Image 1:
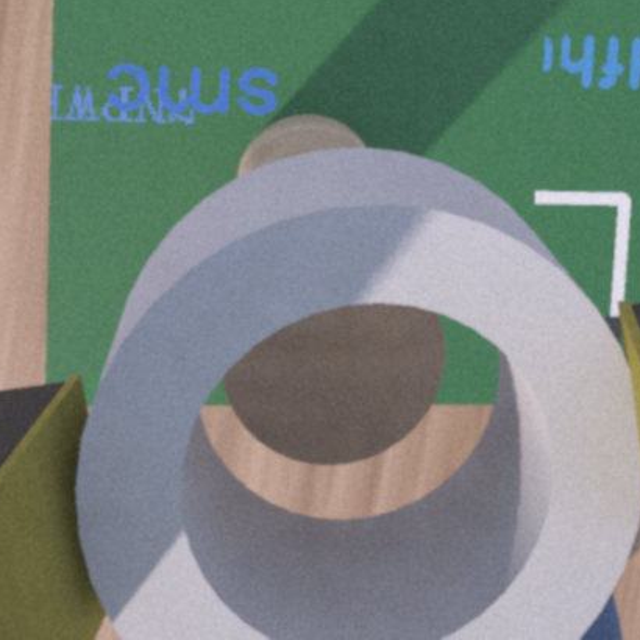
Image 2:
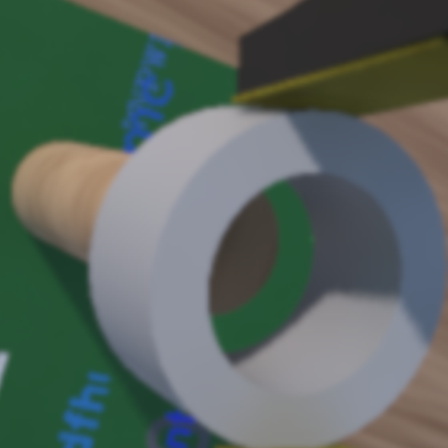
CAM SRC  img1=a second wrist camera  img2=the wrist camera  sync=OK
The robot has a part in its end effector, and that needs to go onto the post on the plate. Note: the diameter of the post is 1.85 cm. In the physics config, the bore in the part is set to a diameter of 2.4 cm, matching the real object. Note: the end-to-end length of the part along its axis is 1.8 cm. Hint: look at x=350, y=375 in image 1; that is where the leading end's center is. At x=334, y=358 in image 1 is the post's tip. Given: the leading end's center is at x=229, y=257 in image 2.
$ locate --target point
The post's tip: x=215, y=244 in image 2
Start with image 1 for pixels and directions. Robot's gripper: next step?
It's lined up and straight, so push it straight on.
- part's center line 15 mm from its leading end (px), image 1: x=366, y=463
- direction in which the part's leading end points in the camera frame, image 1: [-0.13, -0.11, 0.98]
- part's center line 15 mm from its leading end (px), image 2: x=294, y=280
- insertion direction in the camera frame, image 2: [-0.40, -0.13, 0.91]
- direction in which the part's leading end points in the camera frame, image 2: [-0.40, -0.13, 0.91]
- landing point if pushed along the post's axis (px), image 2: x=214, y=251
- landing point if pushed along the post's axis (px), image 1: x=346, y=355
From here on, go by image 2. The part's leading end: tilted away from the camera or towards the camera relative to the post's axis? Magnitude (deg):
0°
